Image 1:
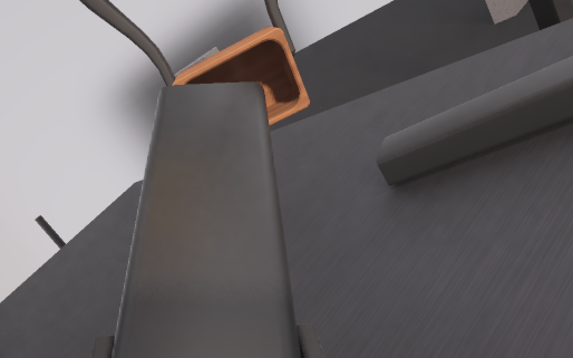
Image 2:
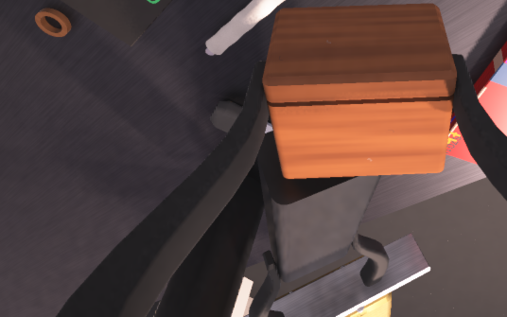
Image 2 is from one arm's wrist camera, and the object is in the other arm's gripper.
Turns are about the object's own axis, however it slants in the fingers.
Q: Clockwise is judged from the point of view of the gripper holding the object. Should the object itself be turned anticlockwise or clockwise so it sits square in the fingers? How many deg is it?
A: 0.8° clockwise

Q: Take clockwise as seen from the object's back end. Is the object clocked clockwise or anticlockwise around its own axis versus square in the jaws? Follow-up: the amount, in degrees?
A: 0.8° anticlockwise

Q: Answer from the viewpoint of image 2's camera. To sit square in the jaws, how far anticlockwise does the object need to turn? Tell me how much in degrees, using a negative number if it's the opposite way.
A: 0.8
